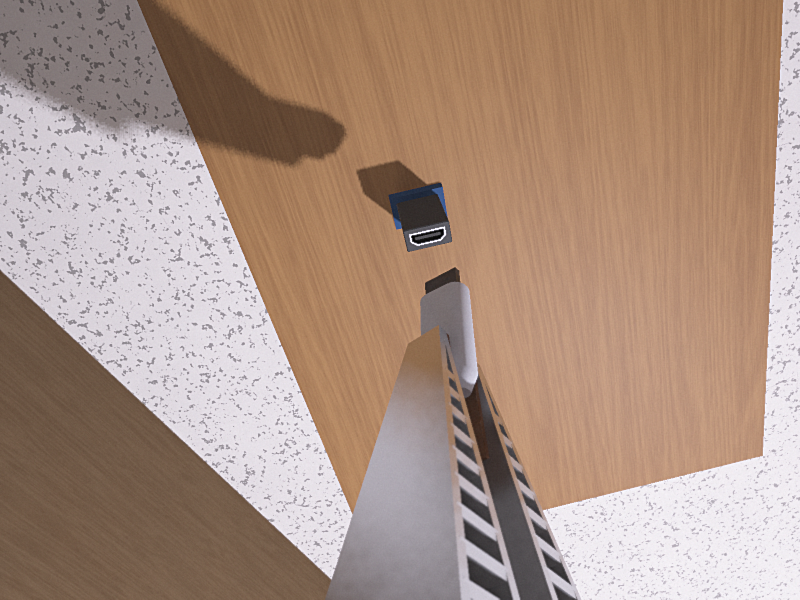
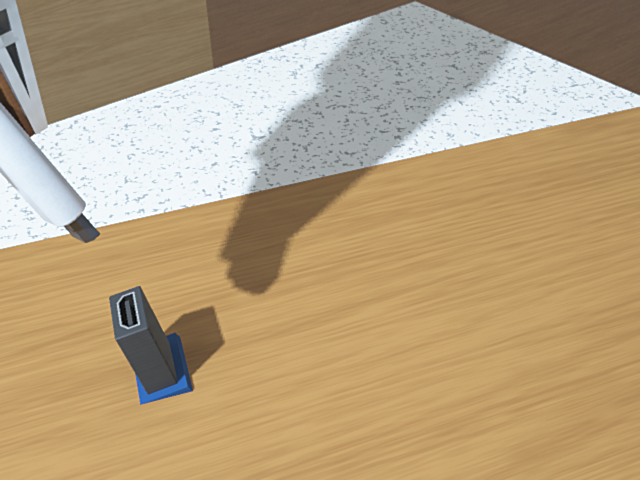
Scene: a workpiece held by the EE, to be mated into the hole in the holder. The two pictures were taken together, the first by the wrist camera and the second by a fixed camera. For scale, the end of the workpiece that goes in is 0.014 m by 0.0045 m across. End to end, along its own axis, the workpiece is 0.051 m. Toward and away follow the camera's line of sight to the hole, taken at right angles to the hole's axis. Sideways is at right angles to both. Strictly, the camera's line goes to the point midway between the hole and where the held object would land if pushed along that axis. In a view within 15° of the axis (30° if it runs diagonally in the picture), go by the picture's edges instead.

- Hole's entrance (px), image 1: [428, 236]
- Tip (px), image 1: [443, 277]
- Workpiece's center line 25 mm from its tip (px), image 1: [446, 330]
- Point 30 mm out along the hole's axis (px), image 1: [439, 272]
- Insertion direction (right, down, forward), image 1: [-0.10, -0.55, 0.83]
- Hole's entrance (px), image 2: [127, 311]
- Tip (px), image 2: [85, 235]
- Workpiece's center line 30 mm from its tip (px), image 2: [13, 154]
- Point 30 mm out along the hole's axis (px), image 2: [91, 244]
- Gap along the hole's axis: 34.3 mm
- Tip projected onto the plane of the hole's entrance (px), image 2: [127, 312]
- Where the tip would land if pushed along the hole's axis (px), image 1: [429, 236]

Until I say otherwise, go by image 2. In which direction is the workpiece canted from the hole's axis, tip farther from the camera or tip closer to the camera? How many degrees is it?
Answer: Closer, 12°

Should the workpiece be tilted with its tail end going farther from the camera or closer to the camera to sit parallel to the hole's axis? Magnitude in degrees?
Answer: Closer, 12°

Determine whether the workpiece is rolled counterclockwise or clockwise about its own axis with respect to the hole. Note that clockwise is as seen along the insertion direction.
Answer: Counterclockwise

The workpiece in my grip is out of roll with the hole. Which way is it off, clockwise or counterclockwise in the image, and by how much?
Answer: Counterclockwise, by 28°.

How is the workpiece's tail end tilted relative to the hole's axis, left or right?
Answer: Left

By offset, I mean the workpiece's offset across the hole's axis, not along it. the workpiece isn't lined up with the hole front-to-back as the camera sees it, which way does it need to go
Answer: back, away from the camera

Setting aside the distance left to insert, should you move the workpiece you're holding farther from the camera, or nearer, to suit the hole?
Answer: Farther

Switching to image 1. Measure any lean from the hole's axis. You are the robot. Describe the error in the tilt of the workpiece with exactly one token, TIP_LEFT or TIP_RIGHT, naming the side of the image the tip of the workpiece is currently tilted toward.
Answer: TIP_RIGHT

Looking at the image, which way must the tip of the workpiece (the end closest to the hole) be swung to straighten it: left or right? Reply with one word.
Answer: left

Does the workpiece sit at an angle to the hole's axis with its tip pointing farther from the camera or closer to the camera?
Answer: Closer

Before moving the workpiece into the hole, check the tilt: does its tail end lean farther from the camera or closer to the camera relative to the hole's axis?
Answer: Farther
